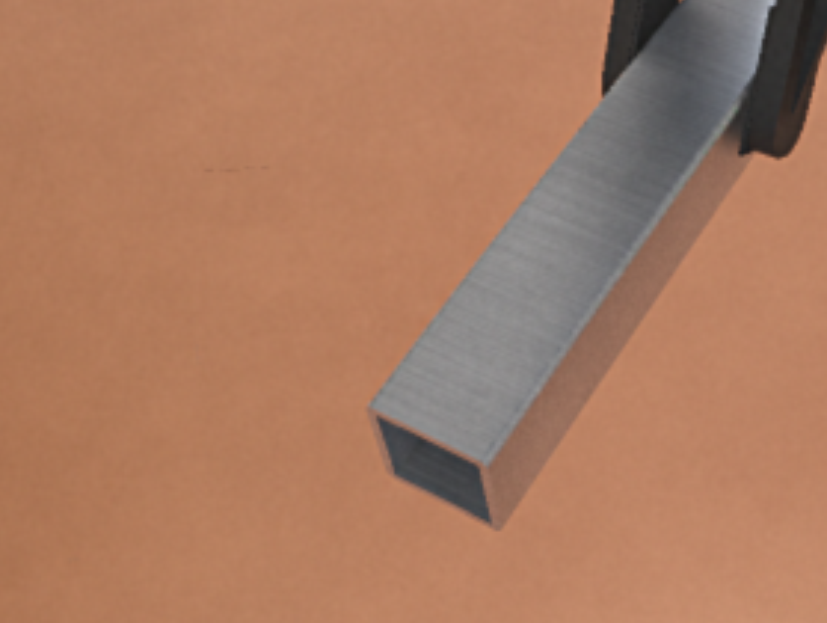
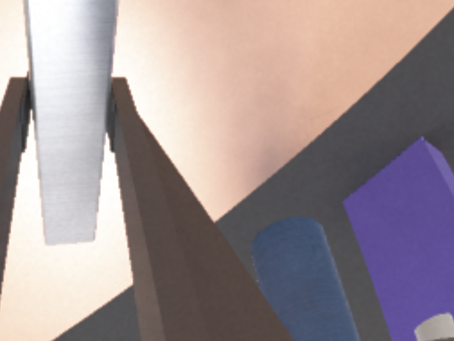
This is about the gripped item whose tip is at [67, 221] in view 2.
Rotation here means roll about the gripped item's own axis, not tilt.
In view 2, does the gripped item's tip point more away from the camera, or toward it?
away
